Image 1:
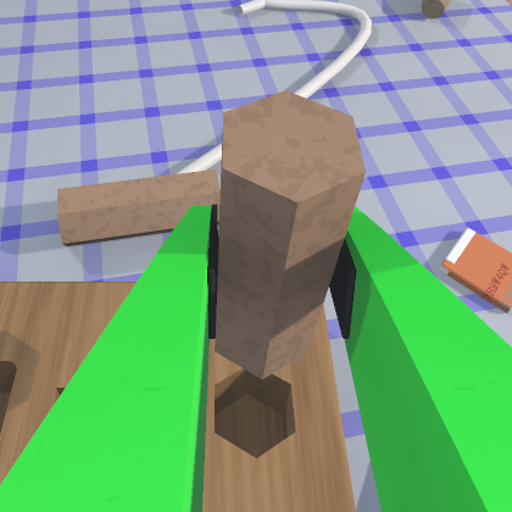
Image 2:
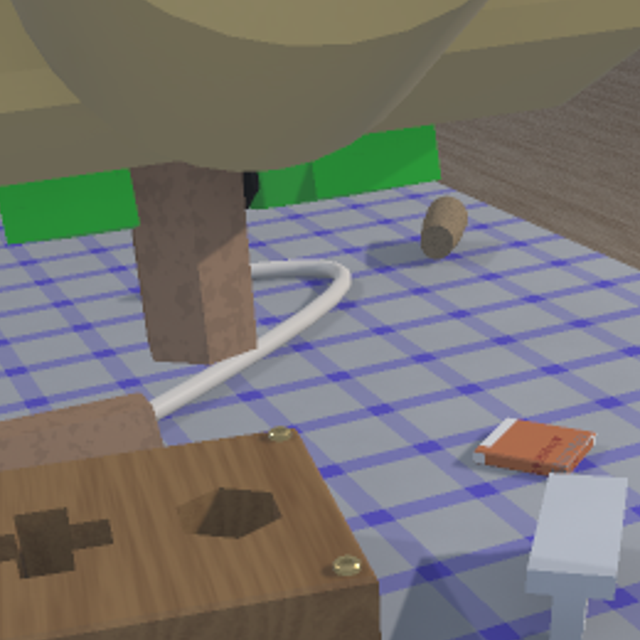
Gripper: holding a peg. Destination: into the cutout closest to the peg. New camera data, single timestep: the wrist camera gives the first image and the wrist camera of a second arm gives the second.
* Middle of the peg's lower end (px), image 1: [260, 327]
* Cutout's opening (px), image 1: [254, 407]
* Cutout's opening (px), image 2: [228, 512]
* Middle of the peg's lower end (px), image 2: [202, 344]
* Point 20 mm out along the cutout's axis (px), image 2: [218, 431]
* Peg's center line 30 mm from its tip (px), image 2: [184, 197]
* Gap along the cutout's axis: 37.6 mm
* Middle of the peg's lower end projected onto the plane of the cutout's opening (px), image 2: [221, 500]
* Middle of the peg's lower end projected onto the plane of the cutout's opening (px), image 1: [250, 385]
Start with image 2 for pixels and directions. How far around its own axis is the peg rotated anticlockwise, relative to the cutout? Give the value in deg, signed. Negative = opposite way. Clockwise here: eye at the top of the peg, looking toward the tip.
-1.4
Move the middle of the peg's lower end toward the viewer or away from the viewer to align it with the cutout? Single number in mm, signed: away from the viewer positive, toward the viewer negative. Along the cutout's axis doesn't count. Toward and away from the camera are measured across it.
-6.3
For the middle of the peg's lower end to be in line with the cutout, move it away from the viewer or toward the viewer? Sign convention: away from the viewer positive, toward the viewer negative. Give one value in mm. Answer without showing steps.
-6.3
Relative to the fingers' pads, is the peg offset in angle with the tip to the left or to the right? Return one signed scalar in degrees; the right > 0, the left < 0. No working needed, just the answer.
-2.3
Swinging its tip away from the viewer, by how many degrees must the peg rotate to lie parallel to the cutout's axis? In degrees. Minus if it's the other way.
0.0
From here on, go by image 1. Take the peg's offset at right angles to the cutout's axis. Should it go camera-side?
Yes.
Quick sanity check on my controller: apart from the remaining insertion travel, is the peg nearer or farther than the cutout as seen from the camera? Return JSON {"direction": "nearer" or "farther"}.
{"direction": "farther"}
